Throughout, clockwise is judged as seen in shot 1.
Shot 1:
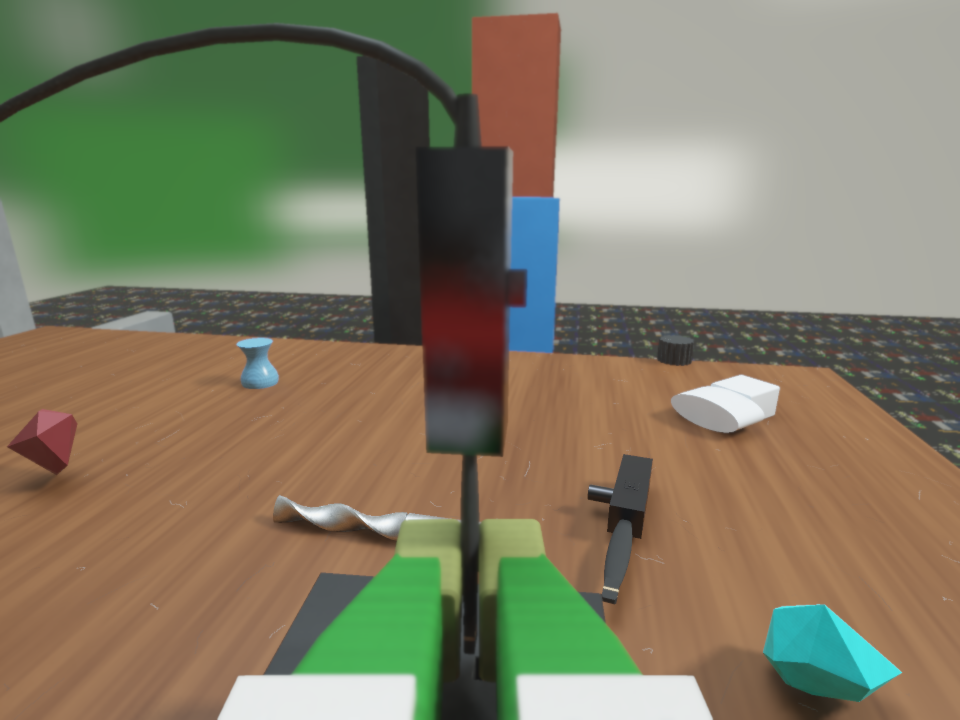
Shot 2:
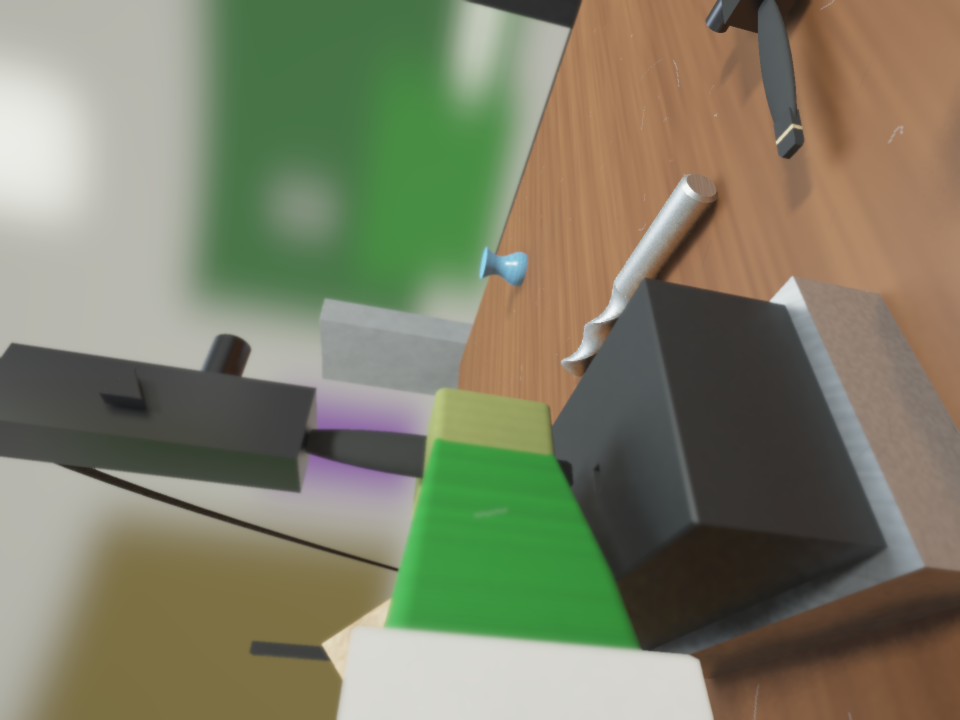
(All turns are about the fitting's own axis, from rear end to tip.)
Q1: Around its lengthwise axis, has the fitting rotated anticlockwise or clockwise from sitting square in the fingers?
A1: Clockwise
